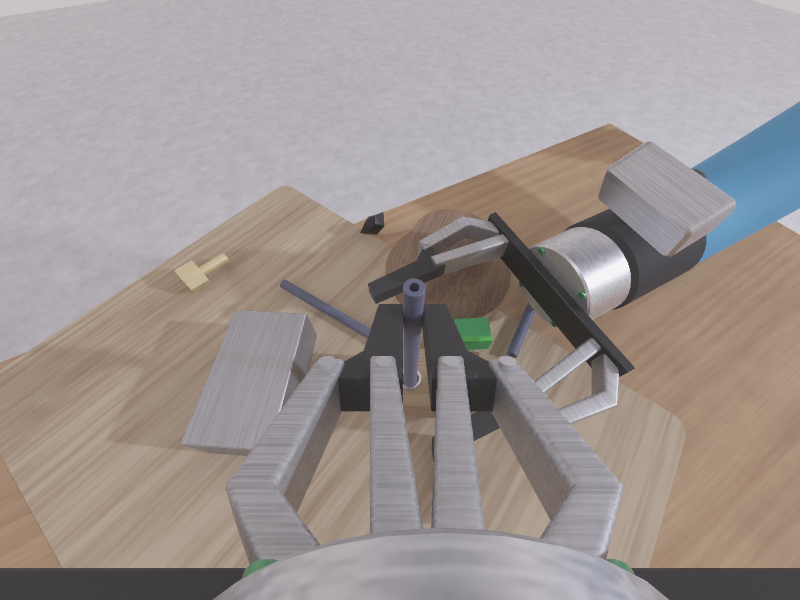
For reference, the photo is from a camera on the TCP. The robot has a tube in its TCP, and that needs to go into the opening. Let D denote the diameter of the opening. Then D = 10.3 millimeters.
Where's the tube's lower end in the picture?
[410, 381]

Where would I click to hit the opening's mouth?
[409, 377]

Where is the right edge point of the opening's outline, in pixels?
[418, 378]

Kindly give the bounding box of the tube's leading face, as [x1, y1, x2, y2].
[403, 374, 416, 387]

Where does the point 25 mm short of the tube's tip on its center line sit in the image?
[410, 365]

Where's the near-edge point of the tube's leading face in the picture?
[409, 387]

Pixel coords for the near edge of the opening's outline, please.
[409, 386]

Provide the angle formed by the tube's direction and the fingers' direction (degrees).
55.1

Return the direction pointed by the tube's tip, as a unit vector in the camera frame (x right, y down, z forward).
[0.00, 0.54, 0.84]

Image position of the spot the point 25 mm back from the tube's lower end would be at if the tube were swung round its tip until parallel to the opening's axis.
[410, 365]

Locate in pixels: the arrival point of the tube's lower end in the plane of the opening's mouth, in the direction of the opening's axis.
[410, 381]

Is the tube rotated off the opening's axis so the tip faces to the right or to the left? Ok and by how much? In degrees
0.0°

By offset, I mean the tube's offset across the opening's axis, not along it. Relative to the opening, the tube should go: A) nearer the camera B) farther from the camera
B

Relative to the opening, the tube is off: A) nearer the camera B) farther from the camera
A
